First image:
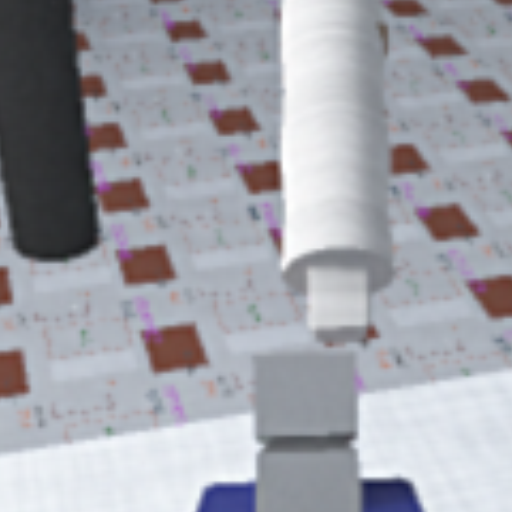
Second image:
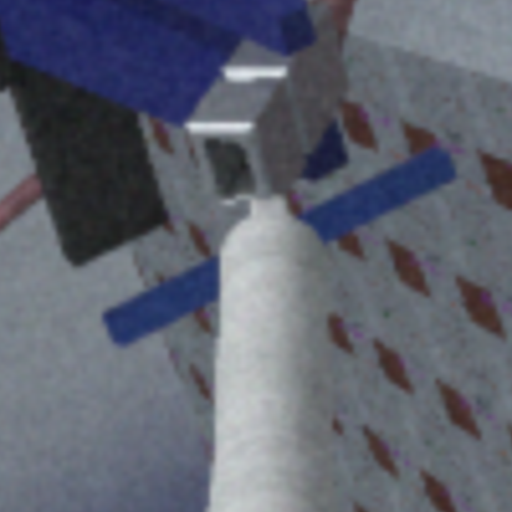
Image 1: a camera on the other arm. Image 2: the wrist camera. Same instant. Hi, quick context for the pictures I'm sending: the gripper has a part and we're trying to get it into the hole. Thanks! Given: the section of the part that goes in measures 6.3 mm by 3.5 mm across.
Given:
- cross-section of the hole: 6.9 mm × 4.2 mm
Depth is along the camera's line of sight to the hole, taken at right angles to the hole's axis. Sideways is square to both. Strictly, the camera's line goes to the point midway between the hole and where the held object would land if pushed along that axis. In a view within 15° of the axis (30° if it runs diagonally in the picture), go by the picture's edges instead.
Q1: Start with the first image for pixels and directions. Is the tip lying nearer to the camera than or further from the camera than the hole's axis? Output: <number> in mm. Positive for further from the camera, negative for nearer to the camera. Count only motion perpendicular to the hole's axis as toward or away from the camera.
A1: 5
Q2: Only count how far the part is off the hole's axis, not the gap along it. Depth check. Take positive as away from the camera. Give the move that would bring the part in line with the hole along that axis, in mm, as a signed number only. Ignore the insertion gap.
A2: -5
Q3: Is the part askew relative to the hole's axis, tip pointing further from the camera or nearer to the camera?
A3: Nearer
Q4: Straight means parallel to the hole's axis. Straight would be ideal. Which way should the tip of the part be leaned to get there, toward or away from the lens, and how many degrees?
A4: Away from the lens, 20.6°
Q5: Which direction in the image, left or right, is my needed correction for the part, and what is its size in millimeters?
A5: Left, 4 mm
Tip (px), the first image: (340, 334)
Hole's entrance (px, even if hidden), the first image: (304, 355)
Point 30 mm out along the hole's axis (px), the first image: (295, 58)
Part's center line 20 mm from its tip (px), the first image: (336, 176)
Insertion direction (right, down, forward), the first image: [0.03, 1.00, -0.05]
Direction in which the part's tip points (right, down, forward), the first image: [0.02, 0.92, -0.40]
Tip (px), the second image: (275, 221)
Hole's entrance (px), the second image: (230, 170)
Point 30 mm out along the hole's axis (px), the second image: (97, 381)
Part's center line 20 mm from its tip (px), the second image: (274, 358)
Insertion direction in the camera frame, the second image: [0.33, -0.40, 0.85]
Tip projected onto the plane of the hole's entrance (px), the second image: (285, 203)
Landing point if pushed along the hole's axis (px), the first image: (341, 362)
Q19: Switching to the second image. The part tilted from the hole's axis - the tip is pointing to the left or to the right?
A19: Left
